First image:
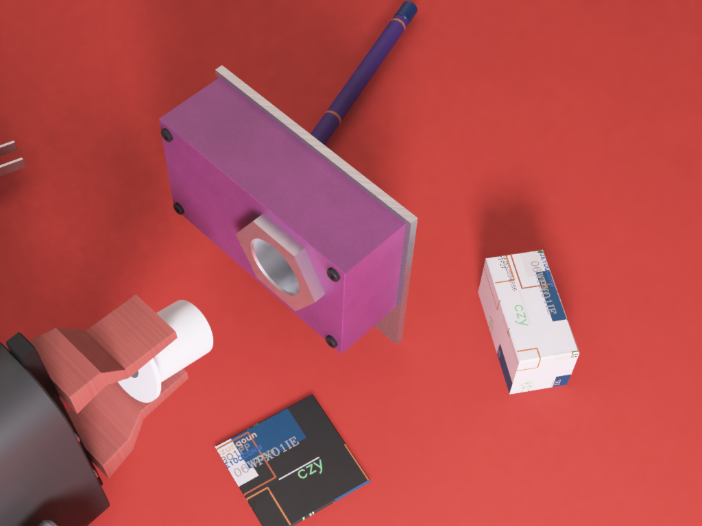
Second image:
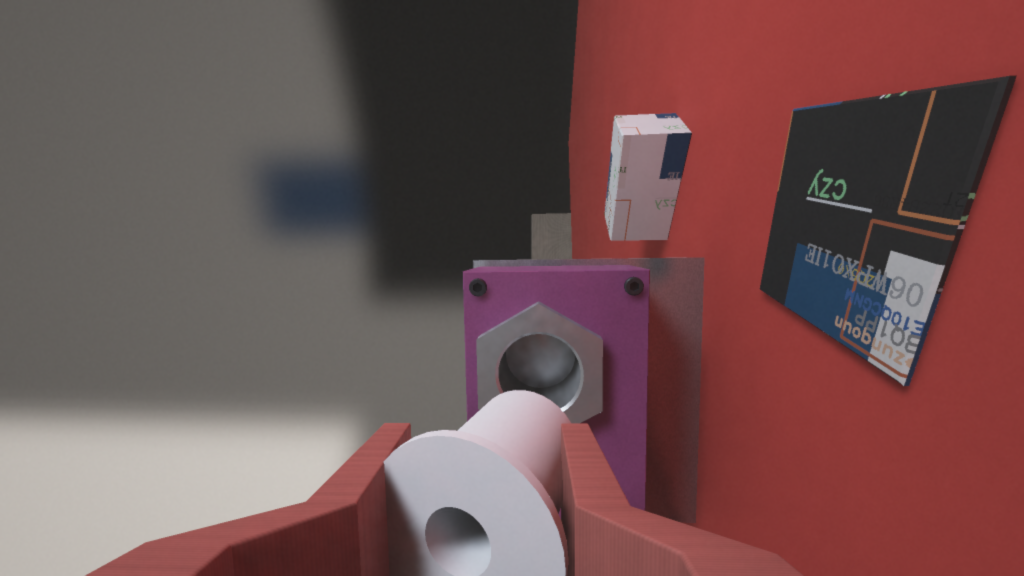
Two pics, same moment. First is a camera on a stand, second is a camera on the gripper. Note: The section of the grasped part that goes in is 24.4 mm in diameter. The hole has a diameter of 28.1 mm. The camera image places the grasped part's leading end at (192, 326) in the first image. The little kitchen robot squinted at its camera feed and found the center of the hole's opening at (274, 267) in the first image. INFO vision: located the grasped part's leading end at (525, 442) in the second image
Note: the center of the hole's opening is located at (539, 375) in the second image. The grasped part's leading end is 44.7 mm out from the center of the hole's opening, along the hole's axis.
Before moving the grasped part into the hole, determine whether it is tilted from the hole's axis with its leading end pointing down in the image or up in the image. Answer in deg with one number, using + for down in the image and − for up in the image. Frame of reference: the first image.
6

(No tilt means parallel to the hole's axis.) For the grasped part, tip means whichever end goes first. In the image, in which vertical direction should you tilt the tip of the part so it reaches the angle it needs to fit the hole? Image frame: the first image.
Up

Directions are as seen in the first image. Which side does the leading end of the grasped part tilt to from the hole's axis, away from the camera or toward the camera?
Away

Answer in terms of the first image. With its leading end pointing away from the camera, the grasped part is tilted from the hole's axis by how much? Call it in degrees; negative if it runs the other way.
14

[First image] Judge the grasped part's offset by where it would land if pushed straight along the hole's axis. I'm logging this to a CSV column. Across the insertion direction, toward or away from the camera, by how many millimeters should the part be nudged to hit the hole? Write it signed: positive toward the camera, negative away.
-2
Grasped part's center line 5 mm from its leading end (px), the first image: (183, 332)
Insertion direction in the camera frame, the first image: [0.70, -0.58, 0.42]
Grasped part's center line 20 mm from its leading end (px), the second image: (490, 493)
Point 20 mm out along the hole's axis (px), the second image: (537, 397)
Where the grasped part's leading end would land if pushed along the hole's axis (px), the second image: (532, 378)
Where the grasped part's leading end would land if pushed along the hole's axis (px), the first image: (272, 263)

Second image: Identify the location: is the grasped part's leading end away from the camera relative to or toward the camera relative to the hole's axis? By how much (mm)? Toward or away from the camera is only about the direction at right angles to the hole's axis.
1 mm away

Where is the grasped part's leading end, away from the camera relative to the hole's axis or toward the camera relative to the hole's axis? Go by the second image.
Away
